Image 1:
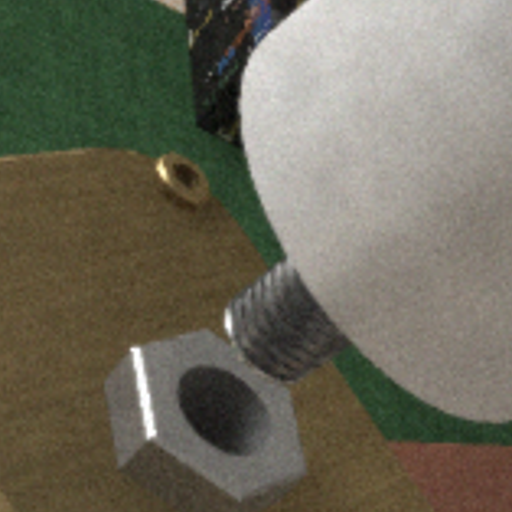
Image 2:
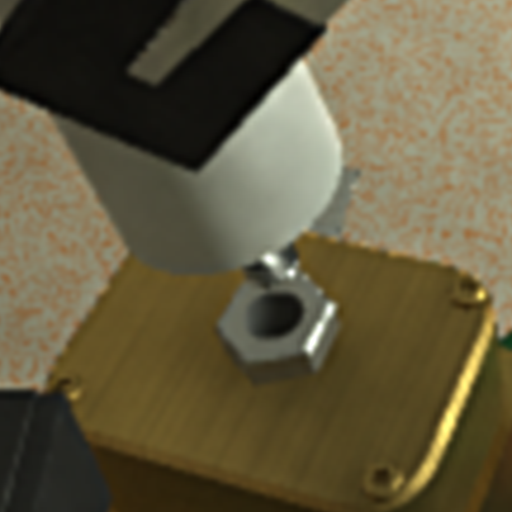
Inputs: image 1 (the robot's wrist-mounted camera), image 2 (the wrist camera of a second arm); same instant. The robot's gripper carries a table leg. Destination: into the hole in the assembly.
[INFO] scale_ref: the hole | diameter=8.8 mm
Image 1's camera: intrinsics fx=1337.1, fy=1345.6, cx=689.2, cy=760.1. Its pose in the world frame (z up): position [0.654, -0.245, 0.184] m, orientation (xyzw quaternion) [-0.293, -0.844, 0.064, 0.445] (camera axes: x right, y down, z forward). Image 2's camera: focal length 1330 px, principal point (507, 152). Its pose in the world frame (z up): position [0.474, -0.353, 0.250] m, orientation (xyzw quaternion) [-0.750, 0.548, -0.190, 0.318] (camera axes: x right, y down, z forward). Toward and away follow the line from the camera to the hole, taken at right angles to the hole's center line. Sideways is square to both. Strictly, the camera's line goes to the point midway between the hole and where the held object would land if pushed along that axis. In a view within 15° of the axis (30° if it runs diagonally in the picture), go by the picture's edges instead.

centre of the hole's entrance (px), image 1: (225, 411)
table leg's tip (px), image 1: (263, 341)
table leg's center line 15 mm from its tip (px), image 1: (388, 249)
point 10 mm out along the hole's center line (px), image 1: (287, 346)
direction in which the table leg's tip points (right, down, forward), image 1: [-0.79, 0.29, 0.54]
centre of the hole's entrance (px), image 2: (274, 314)
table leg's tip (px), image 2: (272, 266)
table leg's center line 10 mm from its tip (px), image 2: (249, 221)
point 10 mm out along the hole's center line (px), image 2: (260, 271)
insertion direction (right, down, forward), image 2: [0.06, 0.69, 0.72]
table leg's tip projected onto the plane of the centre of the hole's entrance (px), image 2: (285, 308)
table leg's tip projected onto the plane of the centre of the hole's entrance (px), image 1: (205, 404)
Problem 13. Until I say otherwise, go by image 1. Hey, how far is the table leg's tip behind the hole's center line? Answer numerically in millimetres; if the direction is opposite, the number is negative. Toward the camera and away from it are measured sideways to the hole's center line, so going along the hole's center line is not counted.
-1.1
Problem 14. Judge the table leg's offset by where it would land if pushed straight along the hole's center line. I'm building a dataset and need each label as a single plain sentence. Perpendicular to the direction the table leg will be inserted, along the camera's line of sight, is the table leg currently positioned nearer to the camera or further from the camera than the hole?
It is positioned nearer to the camera.
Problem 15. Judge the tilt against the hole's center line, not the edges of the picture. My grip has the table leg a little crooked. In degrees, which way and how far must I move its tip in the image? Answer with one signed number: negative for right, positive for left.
-7.2°
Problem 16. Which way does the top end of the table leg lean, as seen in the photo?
Right
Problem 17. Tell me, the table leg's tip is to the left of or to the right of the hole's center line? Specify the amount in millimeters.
left, 1.5 mm
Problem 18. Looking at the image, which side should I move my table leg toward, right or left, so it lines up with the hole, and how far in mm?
Right, 1.5 mm
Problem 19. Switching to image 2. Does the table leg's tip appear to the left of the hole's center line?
no
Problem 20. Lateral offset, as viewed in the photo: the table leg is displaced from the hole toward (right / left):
Right
